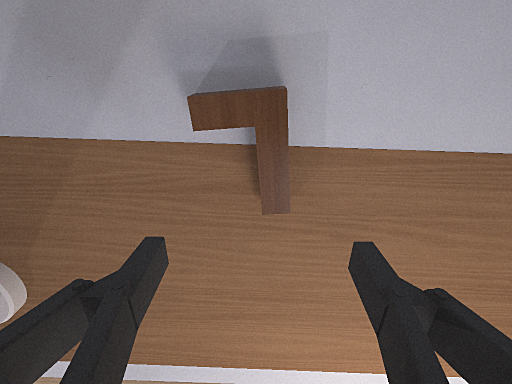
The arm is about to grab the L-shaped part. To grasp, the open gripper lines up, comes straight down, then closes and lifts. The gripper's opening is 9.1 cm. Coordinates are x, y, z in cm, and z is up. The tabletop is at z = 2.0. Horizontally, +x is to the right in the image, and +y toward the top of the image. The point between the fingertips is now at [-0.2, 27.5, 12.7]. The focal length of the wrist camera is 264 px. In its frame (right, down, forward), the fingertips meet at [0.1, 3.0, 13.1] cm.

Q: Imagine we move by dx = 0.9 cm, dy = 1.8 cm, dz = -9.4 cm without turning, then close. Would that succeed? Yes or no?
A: Yes

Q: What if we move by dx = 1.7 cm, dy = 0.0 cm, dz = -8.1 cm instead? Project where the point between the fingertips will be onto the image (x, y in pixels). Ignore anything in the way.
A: [281, 185]

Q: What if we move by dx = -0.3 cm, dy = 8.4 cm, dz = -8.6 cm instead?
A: [255, 63]
